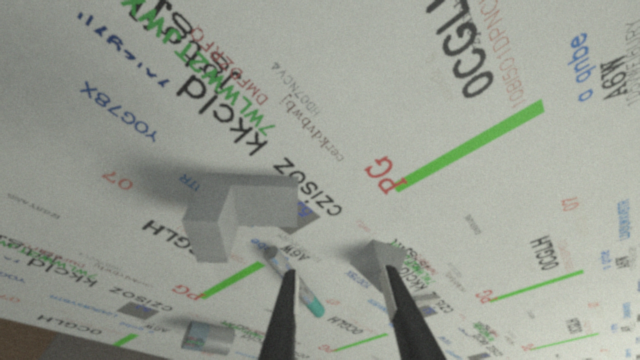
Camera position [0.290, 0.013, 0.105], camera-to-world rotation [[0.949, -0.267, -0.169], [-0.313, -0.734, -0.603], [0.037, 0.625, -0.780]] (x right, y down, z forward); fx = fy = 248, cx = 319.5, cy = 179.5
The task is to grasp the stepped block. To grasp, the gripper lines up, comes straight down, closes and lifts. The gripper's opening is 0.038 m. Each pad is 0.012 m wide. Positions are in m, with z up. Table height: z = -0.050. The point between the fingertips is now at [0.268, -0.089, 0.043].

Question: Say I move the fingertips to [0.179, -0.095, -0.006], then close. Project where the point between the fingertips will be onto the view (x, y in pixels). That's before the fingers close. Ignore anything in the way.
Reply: [210, 236]

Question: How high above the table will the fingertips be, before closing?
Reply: 0.044 m

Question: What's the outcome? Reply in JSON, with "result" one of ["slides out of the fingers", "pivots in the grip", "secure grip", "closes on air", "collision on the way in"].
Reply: {"result": "secure grip"}

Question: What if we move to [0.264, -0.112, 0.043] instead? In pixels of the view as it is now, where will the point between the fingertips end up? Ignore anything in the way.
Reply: [342, 297]

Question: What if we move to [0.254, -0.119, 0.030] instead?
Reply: [327, 282]

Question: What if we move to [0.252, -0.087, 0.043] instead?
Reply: [305, 277]

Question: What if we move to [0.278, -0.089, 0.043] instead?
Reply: [361, 268]

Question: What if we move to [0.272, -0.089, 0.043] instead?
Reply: [348, 271]

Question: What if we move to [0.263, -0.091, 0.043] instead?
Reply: [330, 276]

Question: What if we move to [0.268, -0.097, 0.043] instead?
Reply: [344, 281]

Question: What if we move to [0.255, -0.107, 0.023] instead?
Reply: [322, 260]
